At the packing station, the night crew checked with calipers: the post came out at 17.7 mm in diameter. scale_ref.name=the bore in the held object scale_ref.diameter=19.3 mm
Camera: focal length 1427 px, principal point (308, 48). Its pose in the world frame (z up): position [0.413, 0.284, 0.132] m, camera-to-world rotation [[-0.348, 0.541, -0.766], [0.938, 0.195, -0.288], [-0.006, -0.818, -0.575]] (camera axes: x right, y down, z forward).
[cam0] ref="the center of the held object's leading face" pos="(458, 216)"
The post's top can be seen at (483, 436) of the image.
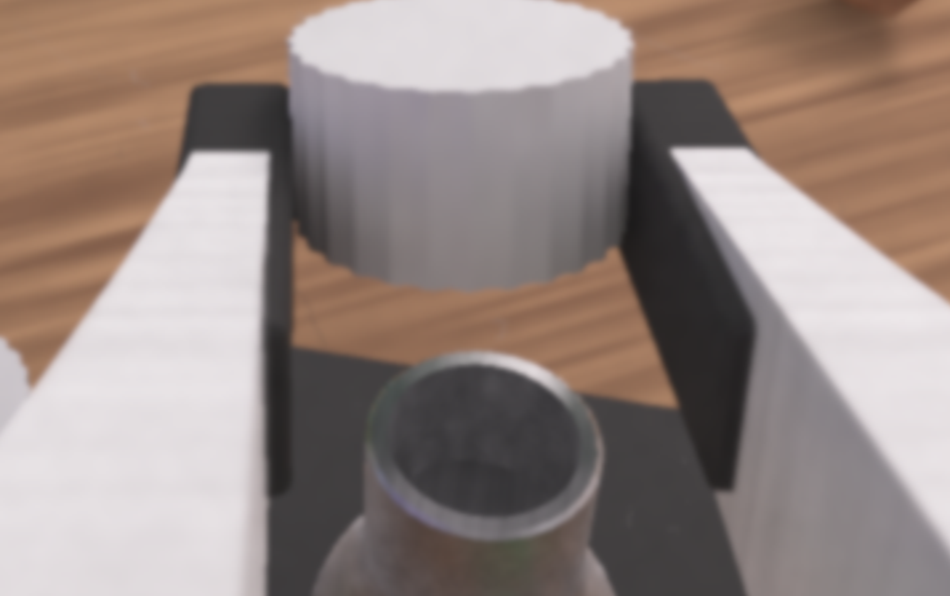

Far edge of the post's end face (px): (489, 349)
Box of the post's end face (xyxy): [366, 348, 602, 536]
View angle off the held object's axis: 66°
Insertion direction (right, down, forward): [0.01, 0.82, 0.57]
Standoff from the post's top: 12.5 mm
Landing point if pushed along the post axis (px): (449, 332)
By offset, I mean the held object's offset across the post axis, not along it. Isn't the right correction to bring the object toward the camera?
Yes
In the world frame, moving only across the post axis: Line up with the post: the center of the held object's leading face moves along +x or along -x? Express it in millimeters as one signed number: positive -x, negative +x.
-9.3
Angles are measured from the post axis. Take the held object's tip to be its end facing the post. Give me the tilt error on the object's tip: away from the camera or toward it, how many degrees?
Toward the camera, 17°
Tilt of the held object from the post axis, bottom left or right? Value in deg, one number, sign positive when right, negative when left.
4
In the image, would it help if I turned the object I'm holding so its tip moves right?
No
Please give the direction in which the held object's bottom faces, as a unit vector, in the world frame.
[0.28, 0.13, -0.95]
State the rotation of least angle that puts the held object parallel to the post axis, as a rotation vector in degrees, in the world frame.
[-8, 16, 0]
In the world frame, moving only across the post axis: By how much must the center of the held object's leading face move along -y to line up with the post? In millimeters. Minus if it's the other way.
-5.3
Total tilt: 18°
